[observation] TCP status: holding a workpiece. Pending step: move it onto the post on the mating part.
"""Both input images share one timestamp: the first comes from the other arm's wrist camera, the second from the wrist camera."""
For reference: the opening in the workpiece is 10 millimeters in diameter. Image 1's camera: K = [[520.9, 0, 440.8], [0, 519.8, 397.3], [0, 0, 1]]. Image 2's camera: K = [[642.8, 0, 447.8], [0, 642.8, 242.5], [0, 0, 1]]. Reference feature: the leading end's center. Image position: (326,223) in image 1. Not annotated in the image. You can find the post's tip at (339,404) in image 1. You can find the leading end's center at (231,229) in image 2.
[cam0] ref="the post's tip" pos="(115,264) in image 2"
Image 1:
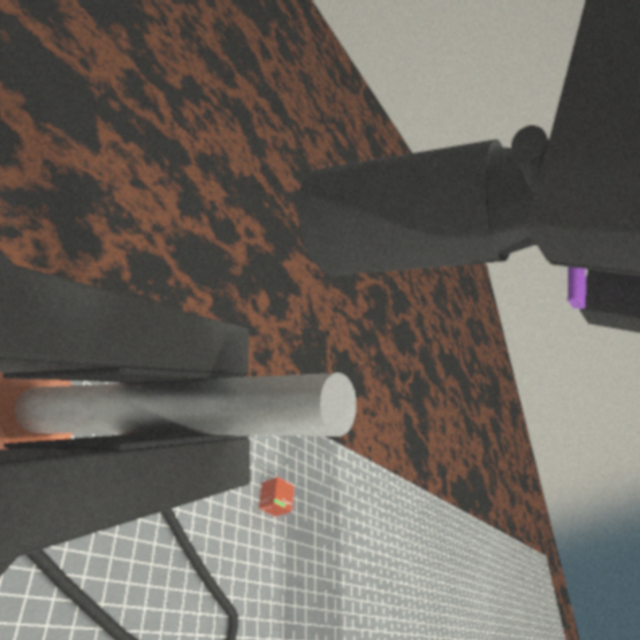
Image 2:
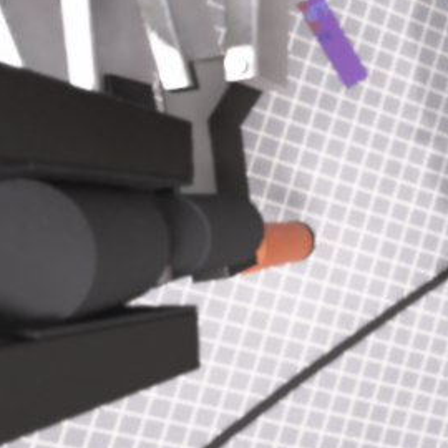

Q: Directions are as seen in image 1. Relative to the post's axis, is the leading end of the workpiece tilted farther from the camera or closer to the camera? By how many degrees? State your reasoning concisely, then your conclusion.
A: If it were straight, the workpiece would be seen about 57° from end-on
It's seen about 58° from end-on
Its back end leans 58 - 57 = 1° farther from the camera, so its leading end points closer to the camera
=> 1 deg closer
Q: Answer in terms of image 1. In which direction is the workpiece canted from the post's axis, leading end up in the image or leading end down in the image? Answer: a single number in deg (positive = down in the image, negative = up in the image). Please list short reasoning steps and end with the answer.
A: Leading end at (326,223)
20 mm back along its center line: (462,207)
If it were straight, that would be at (461,200)
The difference has a component of 6.6 px down in the image
At about 8.35 px/mm, that's 6.6 / 8.35 = 0.8 mm
Its back end leans asin(0.8 / 20) = 2° that way, so its leading end points up in the image
=> -2
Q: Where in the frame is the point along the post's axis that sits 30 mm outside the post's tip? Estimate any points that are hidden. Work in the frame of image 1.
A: (543,400)
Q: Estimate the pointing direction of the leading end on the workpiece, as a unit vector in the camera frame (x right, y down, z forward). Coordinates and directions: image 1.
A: [-0.93, -0.01, 0.36]
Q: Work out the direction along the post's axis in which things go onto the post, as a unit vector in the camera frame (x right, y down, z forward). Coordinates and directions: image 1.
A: [-0.92, 0.02, 0.38]
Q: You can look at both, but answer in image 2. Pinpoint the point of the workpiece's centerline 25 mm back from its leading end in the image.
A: (168,236)
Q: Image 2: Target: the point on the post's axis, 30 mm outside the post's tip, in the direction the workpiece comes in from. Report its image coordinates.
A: (10,278)
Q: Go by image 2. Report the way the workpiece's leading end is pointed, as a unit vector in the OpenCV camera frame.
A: [0.07, -0.07, 1.00]
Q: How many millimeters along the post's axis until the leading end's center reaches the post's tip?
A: 1.0 mm
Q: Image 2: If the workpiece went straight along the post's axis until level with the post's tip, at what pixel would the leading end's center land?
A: (233,228)
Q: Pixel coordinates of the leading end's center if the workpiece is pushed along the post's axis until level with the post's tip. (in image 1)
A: (320,225)
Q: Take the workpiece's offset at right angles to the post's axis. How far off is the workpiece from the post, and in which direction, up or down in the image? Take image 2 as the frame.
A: 5.0 mm up
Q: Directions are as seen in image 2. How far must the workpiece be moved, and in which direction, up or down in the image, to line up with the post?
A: 5.0 mm down
